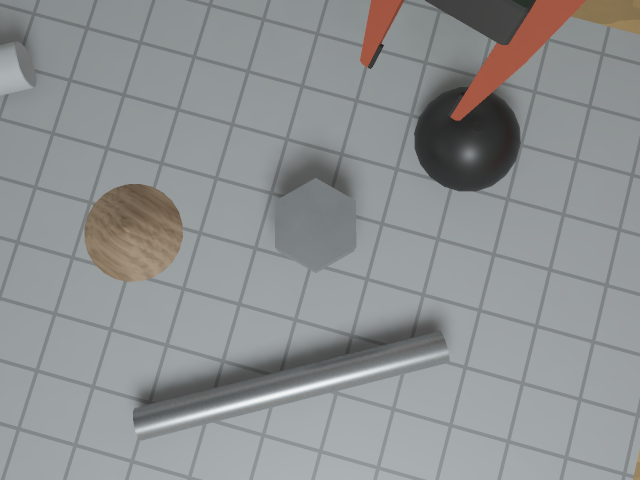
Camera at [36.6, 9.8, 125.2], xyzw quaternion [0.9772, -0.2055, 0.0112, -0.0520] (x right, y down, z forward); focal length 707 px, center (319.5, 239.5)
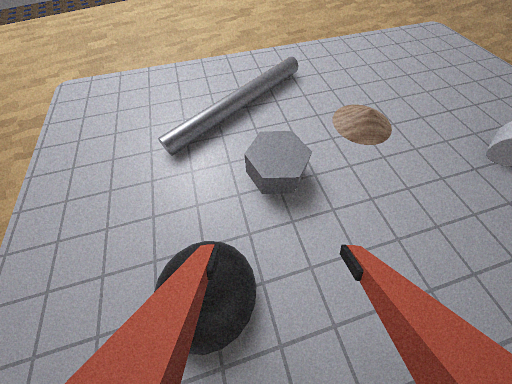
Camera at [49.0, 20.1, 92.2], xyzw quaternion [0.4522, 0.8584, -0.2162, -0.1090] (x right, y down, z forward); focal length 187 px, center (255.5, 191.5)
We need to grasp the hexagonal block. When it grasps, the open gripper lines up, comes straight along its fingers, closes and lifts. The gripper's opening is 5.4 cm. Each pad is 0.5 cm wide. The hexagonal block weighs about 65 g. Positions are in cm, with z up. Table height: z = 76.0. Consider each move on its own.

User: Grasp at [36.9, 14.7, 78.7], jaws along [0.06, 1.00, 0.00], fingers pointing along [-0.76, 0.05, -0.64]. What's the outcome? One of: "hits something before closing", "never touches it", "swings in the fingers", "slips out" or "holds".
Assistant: hits something before closing

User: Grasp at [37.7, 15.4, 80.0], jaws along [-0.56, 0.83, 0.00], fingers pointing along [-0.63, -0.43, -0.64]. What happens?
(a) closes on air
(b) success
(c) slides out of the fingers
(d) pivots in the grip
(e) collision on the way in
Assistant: a
